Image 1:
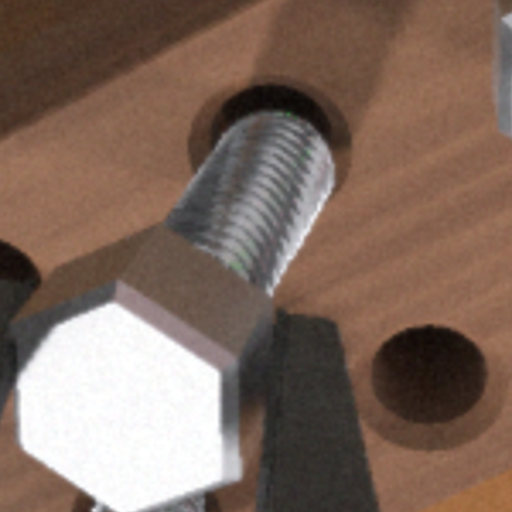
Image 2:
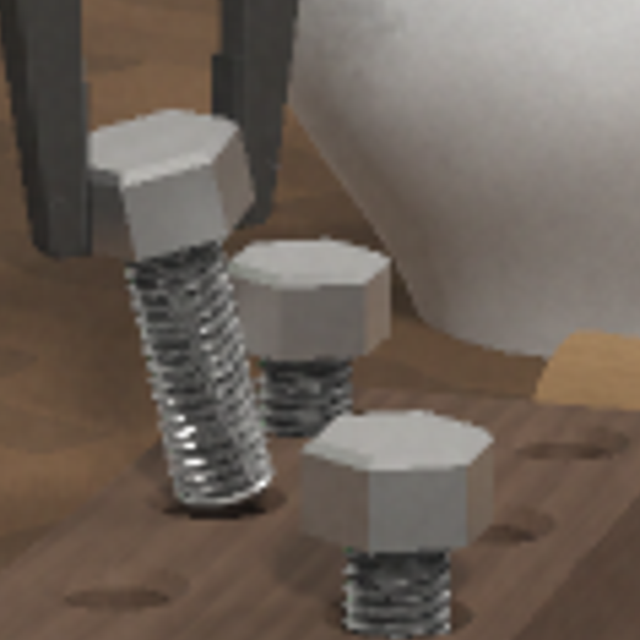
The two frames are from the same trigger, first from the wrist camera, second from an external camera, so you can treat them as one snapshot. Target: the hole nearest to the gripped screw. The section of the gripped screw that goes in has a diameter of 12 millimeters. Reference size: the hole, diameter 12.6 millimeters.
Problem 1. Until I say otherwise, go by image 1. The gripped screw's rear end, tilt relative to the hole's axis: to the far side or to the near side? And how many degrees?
1 degree to the near side
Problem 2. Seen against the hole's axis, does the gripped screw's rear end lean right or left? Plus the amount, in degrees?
13 degrees left
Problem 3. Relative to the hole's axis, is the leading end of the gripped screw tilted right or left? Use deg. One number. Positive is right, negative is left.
13
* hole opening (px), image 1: [270, 149]
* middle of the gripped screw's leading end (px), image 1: [278, 162]
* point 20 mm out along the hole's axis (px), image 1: [257, 256]
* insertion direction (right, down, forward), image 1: [0.02, -0.35, 0.94]
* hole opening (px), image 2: [215, 498]
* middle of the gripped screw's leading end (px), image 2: [224, 487]
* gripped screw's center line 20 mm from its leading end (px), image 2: [189, 331]
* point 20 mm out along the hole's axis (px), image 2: [214, 333]
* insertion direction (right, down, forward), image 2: [0.02, 0.97, 0.23]
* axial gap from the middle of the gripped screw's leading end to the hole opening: 1 mm
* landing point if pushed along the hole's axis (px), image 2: [224, 498]
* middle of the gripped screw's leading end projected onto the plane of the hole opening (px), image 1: [279, 155]
